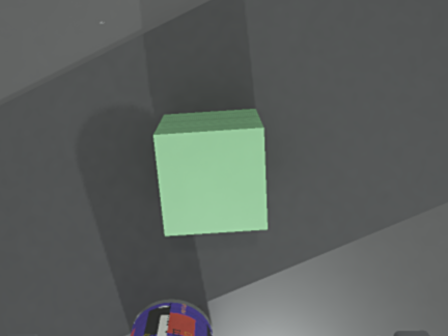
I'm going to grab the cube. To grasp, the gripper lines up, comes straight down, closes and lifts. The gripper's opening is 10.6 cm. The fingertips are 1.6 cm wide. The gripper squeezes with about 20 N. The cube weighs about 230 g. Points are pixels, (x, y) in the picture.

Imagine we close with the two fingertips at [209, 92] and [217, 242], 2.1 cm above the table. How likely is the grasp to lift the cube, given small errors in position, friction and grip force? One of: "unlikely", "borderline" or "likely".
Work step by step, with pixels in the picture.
Way in: clear.
The fingers overlap it by 4.3 cm from their tips.
Width at the pads: 6.3 cm
Once gripped, the pads press on it head-on.
Weight: about 230 g
Center of mass: [212, 168], 0.1 cm horizontally from the middle of where it's gripped
The pads can hold that.
Answer: likely
